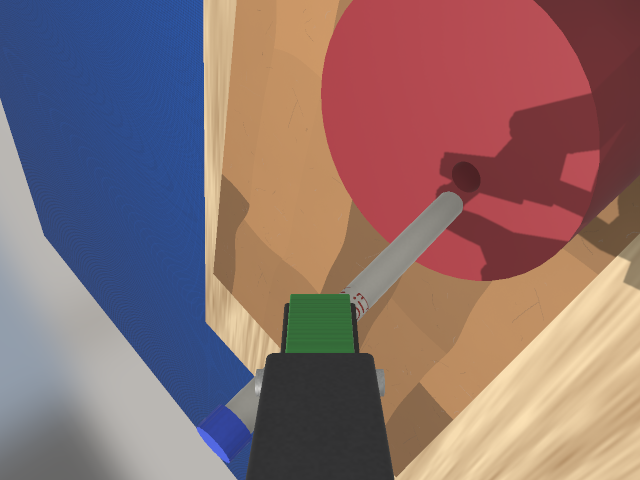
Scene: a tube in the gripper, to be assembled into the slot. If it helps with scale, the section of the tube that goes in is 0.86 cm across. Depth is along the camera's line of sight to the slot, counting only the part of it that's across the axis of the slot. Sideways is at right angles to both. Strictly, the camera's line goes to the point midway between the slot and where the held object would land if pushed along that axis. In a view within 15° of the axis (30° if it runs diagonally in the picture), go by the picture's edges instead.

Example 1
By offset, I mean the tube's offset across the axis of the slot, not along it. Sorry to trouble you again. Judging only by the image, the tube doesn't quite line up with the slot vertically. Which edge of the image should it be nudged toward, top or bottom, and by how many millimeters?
Top, 4 mm

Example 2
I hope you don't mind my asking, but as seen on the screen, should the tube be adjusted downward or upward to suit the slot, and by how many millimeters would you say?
Upward, 4 mm

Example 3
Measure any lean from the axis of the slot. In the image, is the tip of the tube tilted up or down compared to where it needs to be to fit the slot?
up

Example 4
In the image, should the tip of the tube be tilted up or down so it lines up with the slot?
down

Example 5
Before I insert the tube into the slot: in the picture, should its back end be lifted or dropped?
Lifted
